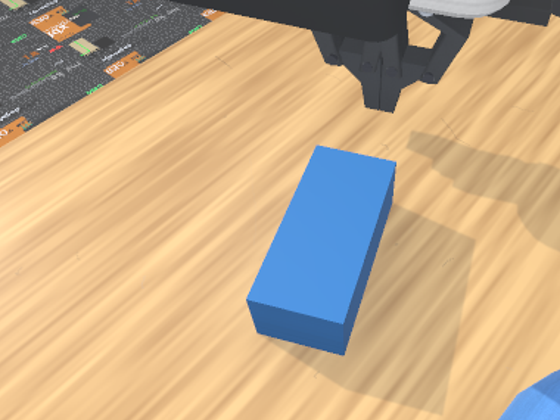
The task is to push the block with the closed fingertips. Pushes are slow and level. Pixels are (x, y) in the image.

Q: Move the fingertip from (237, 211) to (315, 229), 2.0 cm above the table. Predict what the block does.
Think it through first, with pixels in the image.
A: In the image, it goes mostly right.
The center of mass is at (329, 244). Projected to the push's height, it's at (328, 232).
The push's line passes through the center of mass.
Pushing right, through the center of mass, slides it with almost no turn.
Answer: It slides along with almost no turn.
